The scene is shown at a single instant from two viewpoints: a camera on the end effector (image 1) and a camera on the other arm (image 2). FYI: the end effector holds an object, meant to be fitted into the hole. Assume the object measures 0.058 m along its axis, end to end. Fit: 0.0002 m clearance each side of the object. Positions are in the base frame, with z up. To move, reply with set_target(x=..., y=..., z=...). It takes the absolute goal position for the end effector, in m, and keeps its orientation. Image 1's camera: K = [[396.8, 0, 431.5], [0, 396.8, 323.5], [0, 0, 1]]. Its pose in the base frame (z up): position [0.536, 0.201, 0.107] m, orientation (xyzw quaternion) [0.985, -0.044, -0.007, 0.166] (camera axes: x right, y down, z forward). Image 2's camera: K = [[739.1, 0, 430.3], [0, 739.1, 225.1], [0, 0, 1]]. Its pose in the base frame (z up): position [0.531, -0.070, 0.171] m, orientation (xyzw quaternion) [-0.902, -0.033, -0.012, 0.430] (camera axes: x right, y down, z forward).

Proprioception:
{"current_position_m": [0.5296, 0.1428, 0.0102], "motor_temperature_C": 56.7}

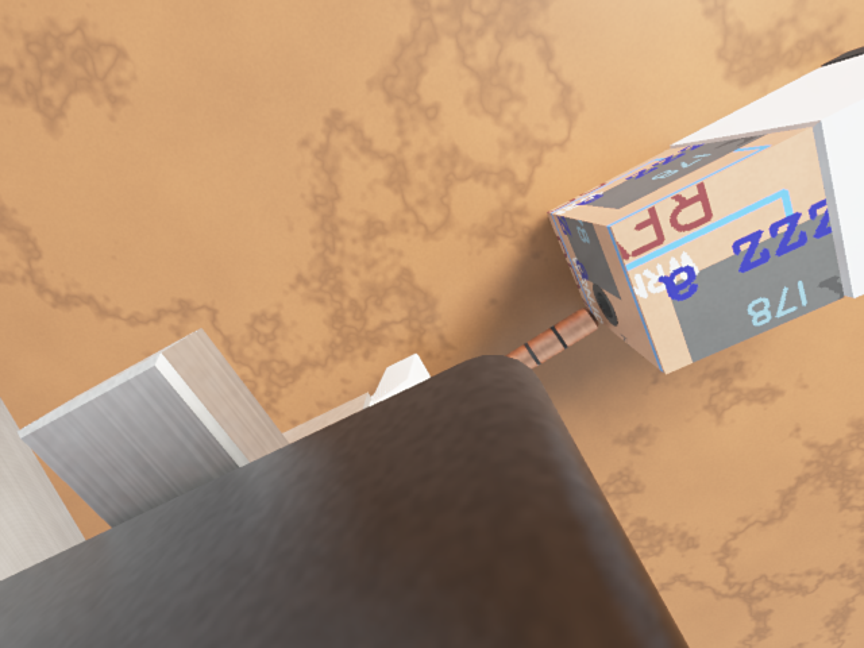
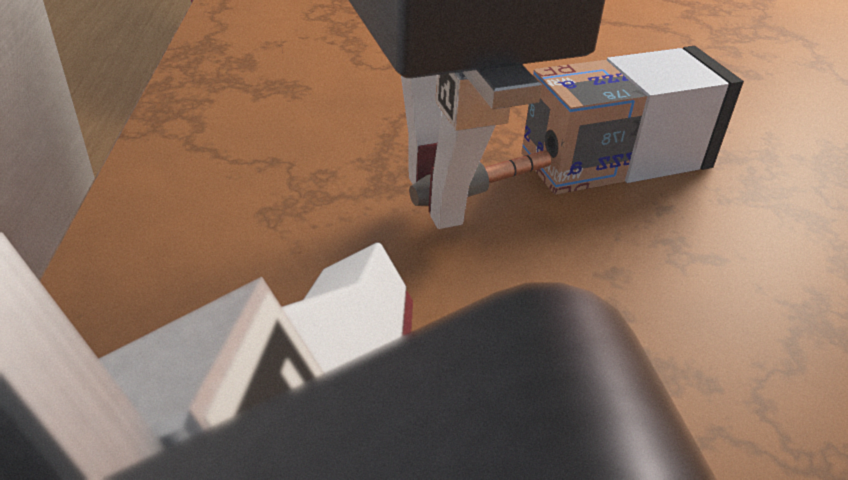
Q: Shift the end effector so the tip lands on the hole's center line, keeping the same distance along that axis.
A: set_target(x=0.5284, y=0.1458, z=0.0141)
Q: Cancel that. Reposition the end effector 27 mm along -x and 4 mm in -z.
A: set_target(x=0.5026, y=0.1428, z=0.0062)
